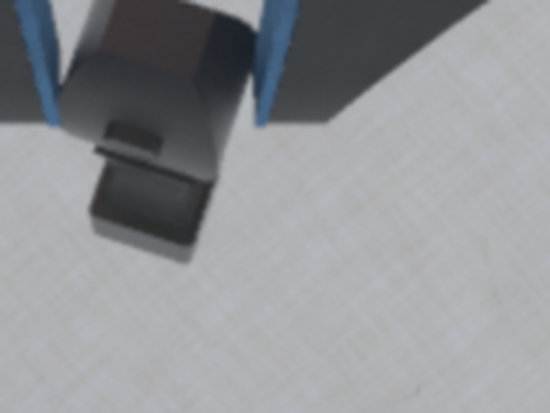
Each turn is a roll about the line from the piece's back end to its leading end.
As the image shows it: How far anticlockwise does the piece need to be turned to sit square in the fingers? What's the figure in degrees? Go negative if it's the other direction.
19

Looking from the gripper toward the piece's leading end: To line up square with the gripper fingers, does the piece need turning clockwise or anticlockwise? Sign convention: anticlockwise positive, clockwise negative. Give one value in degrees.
19

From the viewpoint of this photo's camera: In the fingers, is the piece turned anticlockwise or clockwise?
clockwise
